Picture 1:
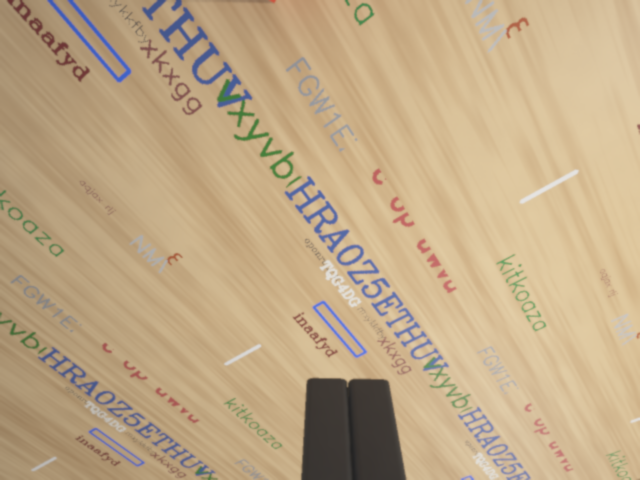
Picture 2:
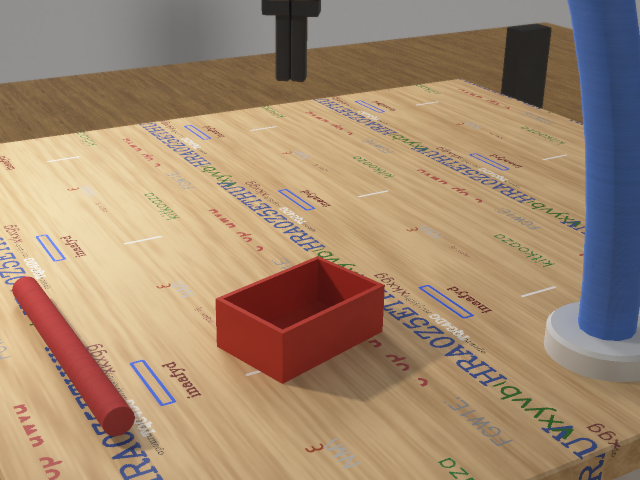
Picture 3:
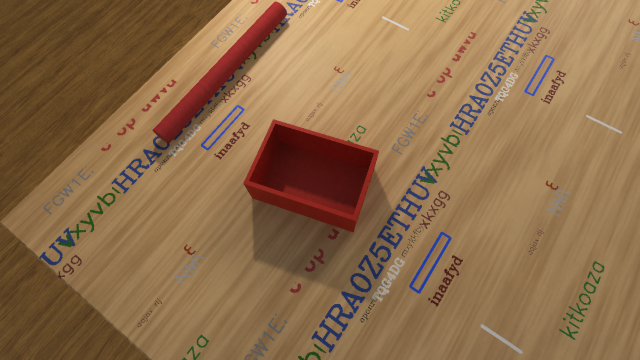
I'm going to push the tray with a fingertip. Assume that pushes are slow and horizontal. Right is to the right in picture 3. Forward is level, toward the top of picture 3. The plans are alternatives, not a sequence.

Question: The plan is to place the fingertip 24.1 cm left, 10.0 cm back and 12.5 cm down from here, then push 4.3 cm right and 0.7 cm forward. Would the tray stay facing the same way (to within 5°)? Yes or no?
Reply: Yes

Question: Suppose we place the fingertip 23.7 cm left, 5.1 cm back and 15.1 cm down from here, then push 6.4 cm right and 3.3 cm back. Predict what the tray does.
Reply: It slides along with almost no turn.

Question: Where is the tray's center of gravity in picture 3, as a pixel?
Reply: (313, 177)

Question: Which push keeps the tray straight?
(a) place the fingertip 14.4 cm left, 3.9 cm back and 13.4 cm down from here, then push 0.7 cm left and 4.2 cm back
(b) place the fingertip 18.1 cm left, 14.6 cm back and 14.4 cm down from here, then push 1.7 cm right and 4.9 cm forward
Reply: (b)

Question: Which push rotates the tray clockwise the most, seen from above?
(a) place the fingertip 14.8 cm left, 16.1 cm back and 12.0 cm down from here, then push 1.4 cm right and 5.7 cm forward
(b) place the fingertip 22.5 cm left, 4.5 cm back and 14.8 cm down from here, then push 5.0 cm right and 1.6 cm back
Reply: (b)
